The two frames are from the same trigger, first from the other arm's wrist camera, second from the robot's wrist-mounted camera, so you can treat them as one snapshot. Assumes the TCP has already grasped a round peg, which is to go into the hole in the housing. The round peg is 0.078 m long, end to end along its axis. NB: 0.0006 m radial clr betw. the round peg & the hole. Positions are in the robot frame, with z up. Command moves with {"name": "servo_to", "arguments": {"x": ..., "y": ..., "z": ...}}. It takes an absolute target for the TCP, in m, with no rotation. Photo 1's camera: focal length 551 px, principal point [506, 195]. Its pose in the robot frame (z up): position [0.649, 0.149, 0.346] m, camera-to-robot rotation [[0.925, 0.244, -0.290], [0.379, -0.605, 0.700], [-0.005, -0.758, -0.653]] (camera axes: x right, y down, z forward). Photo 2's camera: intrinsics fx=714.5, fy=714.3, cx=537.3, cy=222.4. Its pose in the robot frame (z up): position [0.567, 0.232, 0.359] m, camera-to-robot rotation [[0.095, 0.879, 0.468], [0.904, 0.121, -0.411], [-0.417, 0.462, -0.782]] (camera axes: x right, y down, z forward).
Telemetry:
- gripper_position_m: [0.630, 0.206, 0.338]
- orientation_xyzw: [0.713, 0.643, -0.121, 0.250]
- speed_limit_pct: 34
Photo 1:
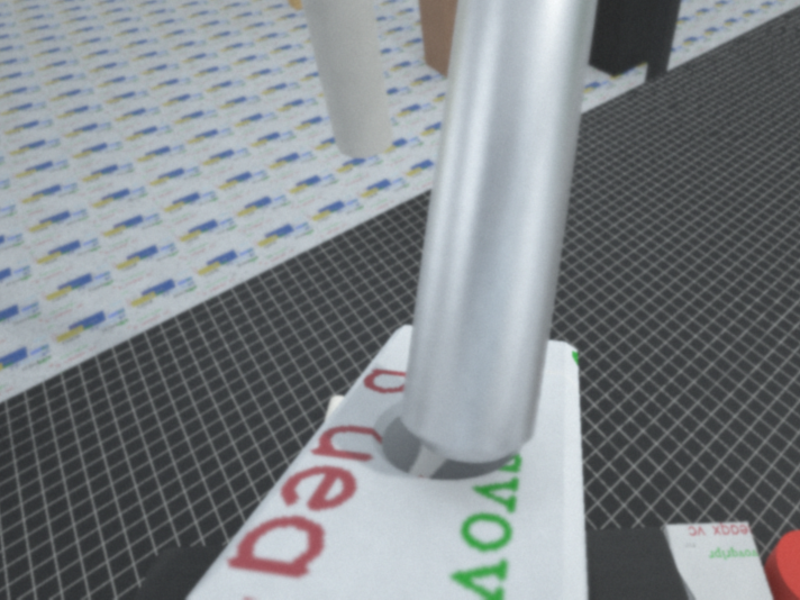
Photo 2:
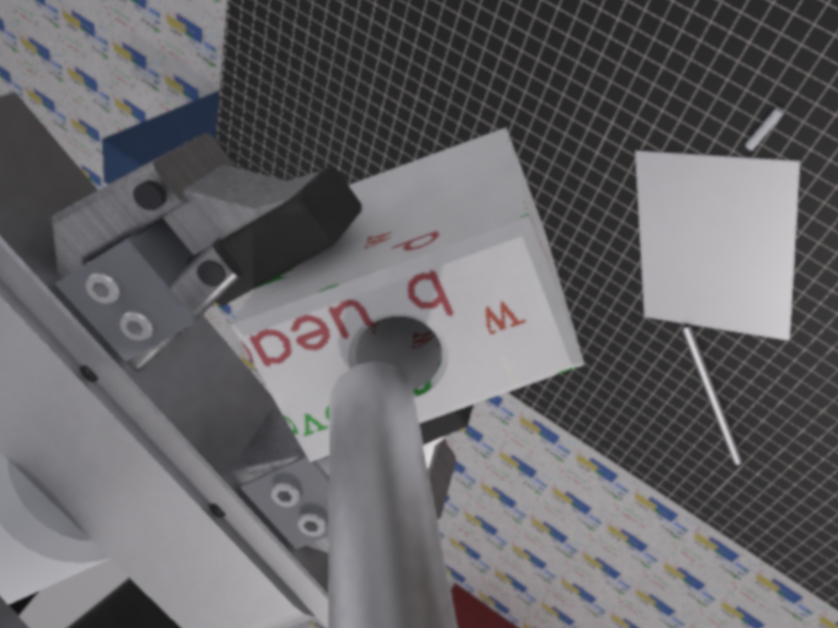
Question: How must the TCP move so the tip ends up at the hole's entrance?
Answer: {"name": "servo_to", "arguments": {"x": 0.627, "y": 0.208, "z": 0.333}}

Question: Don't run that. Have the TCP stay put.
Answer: {"name": "servo_to", "arguments": {"x": 0.630, "y": 0.206, "z": 0.338}}
